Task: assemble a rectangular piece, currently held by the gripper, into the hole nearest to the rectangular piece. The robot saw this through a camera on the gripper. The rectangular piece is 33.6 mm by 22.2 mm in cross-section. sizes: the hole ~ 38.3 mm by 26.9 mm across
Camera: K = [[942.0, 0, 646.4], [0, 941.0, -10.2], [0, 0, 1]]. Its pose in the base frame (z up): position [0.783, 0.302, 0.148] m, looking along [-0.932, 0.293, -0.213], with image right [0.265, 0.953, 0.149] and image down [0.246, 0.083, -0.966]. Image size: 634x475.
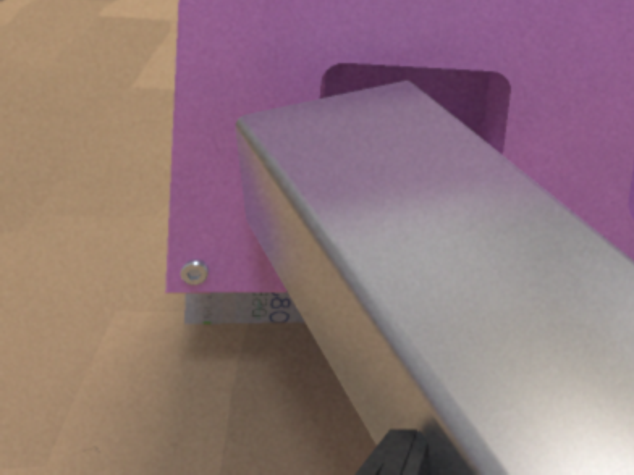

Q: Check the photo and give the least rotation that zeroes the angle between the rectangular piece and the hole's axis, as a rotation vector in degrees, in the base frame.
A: [0, 2, -20]
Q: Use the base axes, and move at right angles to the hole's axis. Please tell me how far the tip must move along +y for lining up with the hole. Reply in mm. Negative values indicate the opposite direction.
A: 15
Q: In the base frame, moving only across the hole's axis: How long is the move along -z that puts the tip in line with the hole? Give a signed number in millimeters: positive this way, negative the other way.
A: 0
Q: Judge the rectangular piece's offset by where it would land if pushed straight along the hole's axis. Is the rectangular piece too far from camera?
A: No
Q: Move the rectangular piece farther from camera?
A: Yes
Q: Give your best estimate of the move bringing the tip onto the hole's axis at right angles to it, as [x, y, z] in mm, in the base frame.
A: [0.0, 15.5, 0.0]
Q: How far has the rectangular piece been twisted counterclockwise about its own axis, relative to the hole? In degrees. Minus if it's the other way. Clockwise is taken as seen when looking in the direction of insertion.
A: 9
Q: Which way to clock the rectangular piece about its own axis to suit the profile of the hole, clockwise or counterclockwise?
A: clockwise
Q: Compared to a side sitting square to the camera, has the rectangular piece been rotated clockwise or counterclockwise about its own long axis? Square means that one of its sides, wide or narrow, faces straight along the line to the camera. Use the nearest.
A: clockwise
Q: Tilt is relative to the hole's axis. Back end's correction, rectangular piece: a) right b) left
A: b
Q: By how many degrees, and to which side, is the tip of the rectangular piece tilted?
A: 20° to the left
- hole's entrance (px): (414, 128)
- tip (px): (333, 151)
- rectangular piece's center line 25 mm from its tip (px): (380, 204)
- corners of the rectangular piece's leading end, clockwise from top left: (233, 117), (414, 79), (420, 181), (247, 228)
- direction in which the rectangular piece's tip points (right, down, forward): [-0.58, -0.23, 0.79]
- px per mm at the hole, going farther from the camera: 4.5
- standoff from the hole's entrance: 13 mm
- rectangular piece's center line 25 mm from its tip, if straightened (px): (327, 212)
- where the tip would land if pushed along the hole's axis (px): (336, 124)
